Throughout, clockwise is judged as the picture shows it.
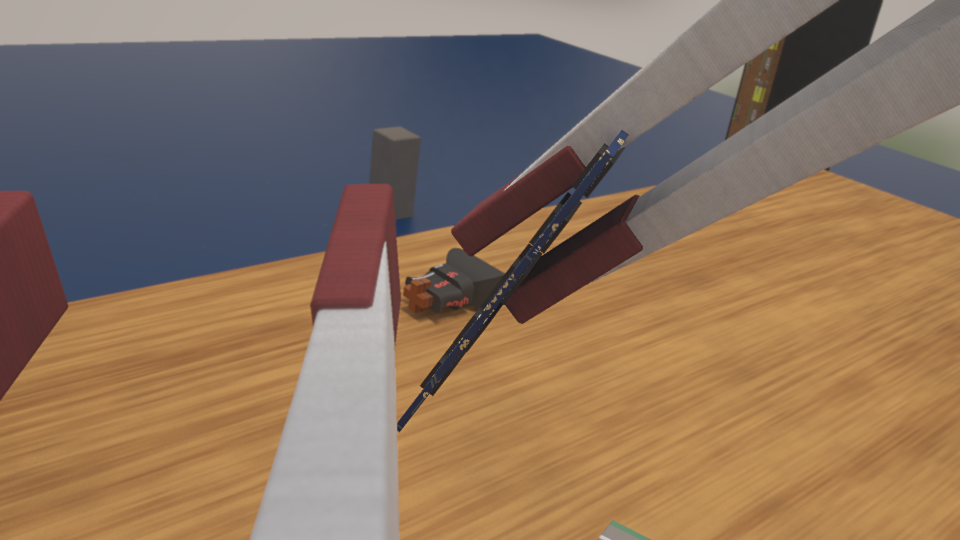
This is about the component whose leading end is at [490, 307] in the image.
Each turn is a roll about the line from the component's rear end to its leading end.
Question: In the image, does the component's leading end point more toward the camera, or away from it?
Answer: toward
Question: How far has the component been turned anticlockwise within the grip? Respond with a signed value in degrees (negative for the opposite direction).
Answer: 17
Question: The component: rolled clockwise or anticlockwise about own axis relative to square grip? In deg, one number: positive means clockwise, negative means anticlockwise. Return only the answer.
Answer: -17
